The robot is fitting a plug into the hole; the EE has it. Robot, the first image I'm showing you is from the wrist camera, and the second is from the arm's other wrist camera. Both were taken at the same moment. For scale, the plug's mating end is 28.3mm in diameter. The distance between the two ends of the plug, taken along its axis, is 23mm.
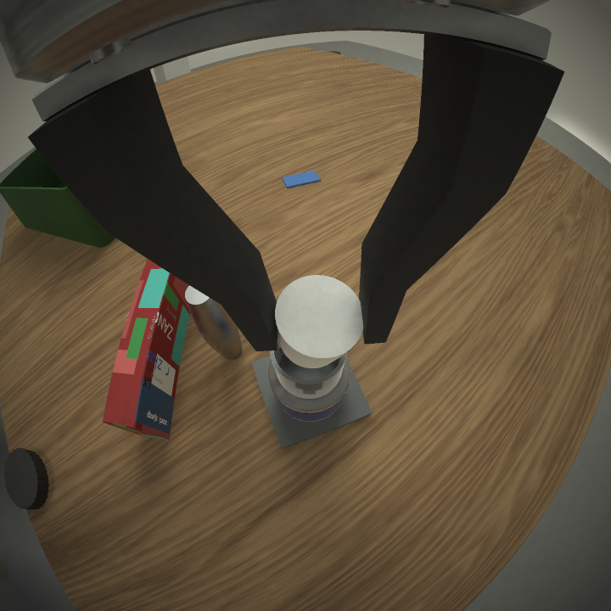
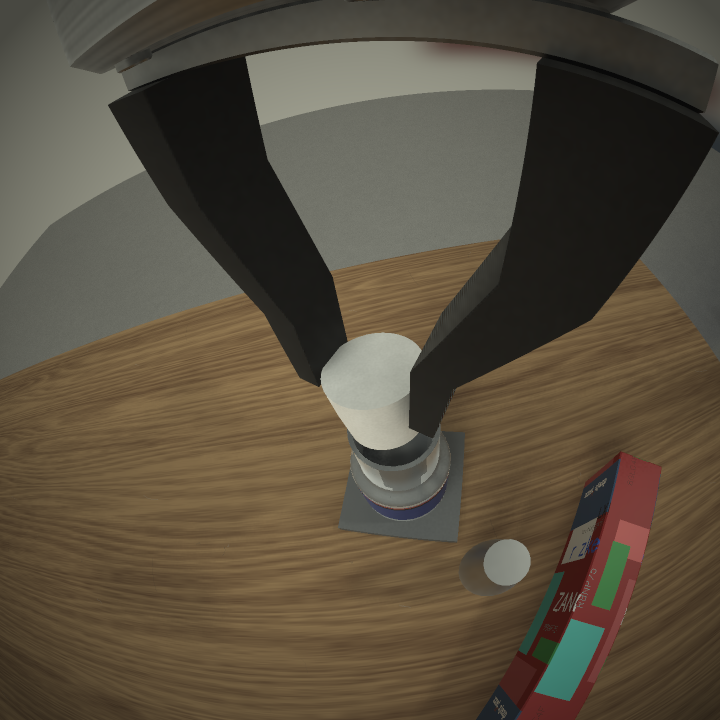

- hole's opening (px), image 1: [308, 347]
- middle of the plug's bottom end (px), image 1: [311, 337]
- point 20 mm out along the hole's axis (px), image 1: [307, 325]
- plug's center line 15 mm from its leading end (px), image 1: [316, 323]
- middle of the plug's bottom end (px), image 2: [386, 416]
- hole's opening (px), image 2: [393, 426]
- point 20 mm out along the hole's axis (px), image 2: [387, 397]
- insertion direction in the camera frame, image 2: [0.15, 0.60, 0.78]
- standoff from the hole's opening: 7.8 mm
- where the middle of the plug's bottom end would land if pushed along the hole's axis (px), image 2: [388, 427]
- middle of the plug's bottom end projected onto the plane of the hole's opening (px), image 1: [311, 345]
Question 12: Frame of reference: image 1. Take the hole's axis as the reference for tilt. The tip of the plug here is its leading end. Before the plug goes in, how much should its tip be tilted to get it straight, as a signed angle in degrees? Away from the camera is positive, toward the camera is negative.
-6°
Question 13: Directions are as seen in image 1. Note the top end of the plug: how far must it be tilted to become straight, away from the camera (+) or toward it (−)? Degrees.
6°
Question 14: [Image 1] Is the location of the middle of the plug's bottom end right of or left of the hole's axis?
right
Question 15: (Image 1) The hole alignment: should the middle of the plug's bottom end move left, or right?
left
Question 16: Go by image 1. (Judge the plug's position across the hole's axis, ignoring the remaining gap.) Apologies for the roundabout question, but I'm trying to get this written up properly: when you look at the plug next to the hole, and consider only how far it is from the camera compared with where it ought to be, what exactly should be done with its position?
Move it closer to the camera
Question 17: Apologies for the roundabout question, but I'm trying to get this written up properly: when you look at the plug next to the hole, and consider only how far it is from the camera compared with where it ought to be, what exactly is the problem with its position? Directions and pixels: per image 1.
It's too far from the camera
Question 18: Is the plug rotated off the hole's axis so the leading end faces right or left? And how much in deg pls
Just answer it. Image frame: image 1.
8 degrees left
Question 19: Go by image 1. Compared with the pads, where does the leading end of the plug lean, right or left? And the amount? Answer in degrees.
13 degrees left
